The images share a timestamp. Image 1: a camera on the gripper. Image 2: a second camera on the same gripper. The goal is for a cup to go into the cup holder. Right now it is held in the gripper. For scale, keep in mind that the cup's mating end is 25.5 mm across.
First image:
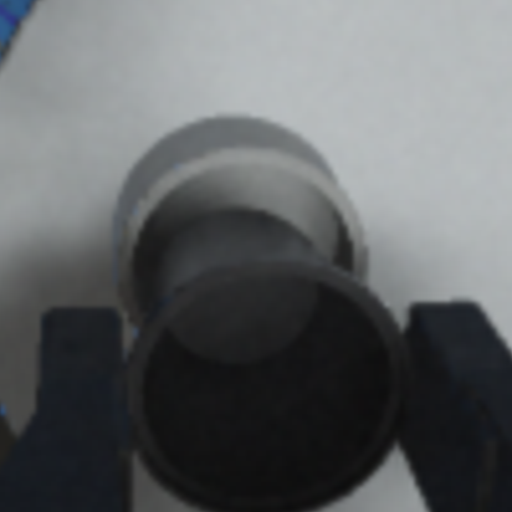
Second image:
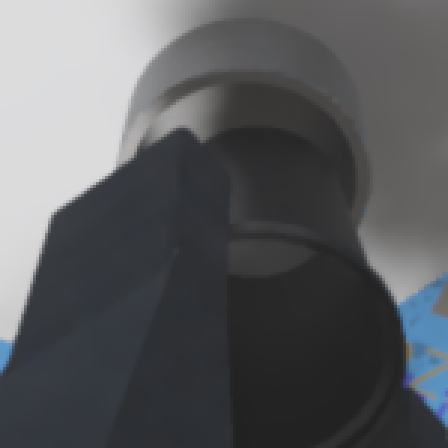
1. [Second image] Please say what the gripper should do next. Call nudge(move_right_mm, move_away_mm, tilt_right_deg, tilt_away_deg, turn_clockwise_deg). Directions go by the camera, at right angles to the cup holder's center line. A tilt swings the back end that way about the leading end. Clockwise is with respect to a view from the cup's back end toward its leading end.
nudge(-1.7, -0.4, 0, 0, 0)
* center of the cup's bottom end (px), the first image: (238, 289)
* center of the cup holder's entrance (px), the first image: (243, 270)
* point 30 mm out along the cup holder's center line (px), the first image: (270, 356)
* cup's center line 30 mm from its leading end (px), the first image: (265, 381)
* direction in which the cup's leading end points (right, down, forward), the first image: [-0.02, -0.44, 0.90]
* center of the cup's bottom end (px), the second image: (255, 203)
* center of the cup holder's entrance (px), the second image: (244, 184)
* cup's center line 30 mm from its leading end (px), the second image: (254, 339)
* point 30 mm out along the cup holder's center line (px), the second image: (241, 311)
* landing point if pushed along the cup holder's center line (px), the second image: (255, 186)
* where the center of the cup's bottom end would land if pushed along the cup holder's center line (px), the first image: (234, 277)
